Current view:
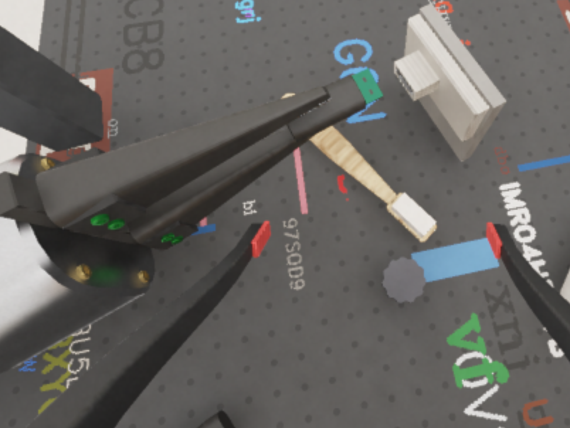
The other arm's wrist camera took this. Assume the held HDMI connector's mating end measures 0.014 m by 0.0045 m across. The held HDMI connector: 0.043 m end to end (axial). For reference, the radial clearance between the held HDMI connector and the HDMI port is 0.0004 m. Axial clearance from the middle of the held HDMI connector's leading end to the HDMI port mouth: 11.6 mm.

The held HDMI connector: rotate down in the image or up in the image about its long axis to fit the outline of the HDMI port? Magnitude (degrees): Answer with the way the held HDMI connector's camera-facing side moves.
Up, 19 degrees
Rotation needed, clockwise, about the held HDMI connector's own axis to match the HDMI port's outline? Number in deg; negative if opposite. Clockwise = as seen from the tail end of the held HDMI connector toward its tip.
-19
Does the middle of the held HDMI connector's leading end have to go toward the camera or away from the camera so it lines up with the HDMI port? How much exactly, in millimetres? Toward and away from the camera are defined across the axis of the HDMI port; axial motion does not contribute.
Toward, 3.0 mm
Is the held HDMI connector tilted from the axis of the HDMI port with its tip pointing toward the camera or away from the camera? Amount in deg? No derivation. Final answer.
Away, 3 degrees
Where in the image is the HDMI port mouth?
(404, 81)
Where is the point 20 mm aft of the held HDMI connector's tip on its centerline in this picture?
(335, 102)
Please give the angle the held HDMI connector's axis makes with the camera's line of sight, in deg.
73 degrees
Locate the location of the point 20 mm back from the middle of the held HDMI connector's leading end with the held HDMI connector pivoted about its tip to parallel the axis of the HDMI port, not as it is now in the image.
(335, 102)
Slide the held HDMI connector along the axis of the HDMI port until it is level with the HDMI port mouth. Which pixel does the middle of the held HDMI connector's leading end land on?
(397, 71)
